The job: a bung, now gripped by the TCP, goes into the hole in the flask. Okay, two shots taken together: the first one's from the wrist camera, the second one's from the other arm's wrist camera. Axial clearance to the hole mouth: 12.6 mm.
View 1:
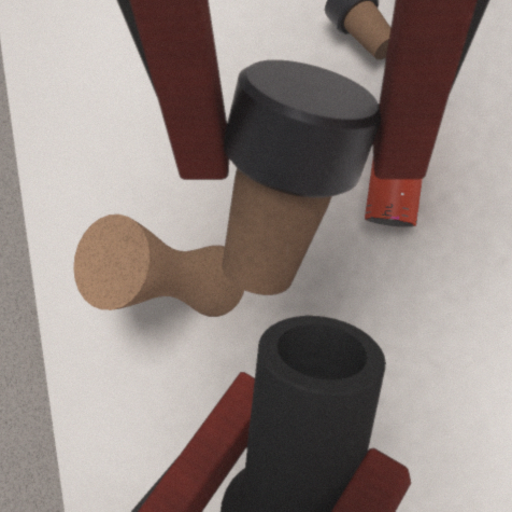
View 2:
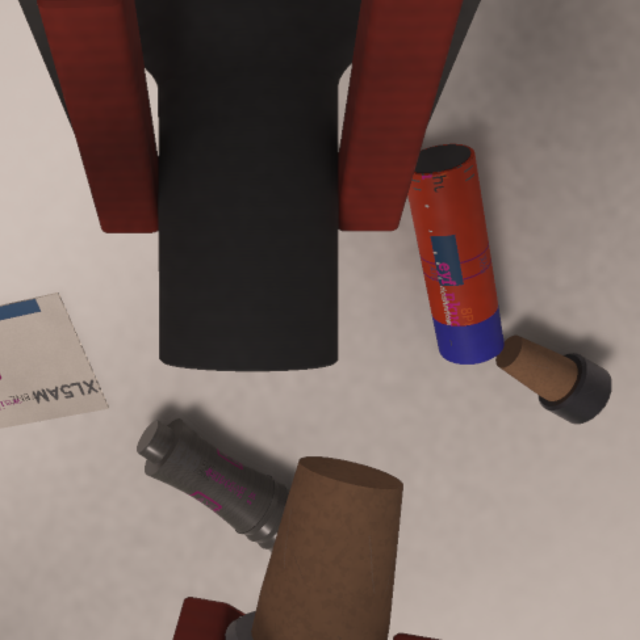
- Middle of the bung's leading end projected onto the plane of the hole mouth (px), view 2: [350, 366]
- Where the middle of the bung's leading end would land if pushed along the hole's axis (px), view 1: [251, 332]
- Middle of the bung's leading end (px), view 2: [350, 471]
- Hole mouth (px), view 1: [321, 350]
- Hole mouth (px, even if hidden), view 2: [248, 361]

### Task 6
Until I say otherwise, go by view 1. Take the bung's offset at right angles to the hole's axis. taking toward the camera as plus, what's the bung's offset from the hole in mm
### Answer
-2.3 mm
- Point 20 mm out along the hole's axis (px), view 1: [338, 249]
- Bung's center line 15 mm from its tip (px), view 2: [326, 594]
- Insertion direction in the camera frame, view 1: [-0.08, 0.90, 0.43]
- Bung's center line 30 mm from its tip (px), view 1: [305, 112]
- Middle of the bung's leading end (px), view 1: [257, 271]
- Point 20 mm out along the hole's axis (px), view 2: [248, 519]

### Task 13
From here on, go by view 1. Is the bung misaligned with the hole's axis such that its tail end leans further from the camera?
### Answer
No
